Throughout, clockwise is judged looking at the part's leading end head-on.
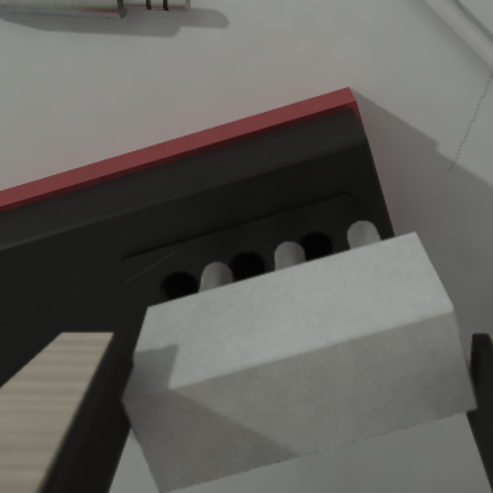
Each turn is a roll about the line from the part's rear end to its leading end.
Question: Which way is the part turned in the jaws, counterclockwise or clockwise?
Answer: Clockwise

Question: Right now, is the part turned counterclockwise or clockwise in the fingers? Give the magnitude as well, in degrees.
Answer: Clockwise, 16°
